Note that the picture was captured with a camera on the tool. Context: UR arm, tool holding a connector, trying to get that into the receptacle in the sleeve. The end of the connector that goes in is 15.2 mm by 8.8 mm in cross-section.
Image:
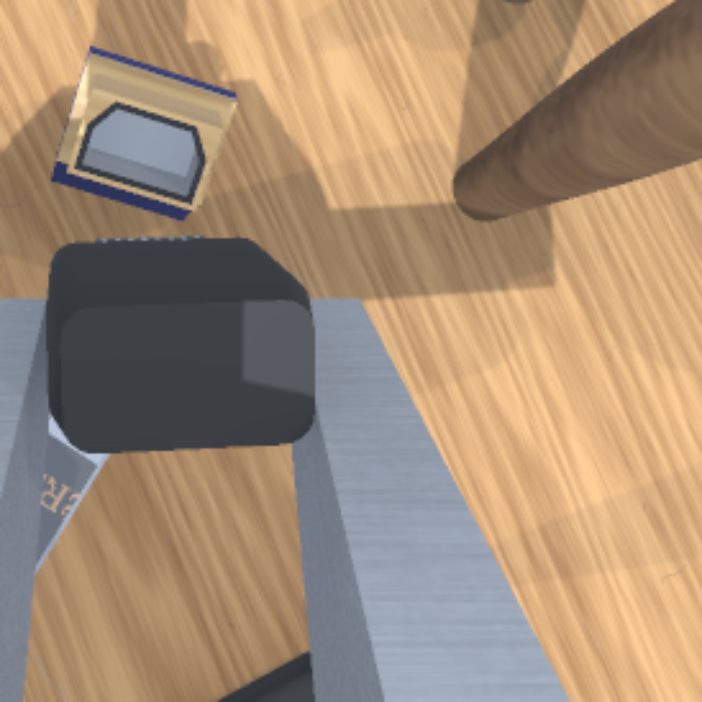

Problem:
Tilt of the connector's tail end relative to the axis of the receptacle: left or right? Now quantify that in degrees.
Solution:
Right, 5°
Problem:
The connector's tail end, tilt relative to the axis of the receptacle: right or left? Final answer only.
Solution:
Right
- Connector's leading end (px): [150, 280]
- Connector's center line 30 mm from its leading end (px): [183, 361]
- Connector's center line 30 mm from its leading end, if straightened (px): [145, 433]
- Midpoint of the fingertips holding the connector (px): [169, 329]
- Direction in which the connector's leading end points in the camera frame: [-0.10, -0.12, 0.99]
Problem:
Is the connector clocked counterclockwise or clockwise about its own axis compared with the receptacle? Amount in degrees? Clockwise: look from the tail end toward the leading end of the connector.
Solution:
Counterclockwise, 18°
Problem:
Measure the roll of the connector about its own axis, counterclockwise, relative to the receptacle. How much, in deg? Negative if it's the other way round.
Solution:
+18
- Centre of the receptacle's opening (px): [144, 150]
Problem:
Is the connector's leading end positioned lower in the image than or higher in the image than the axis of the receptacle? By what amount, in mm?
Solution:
Lower, 1.6 mm
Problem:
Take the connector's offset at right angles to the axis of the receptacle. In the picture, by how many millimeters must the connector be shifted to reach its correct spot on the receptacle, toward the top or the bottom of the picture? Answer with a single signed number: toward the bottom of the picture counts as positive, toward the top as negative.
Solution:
-1.6 mm
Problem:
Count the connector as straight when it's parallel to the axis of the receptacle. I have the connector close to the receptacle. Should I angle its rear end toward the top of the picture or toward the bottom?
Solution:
Bottom
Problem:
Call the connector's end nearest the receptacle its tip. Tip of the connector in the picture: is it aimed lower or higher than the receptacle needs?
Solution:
lower
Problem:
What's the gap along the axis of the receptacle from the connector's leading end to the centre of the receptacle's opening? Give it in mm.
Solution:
Unclear from nearly end-on: about 36 to 52 mm. A side view would settle it.
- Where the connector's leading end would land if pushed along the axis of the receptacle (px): [153, 161]
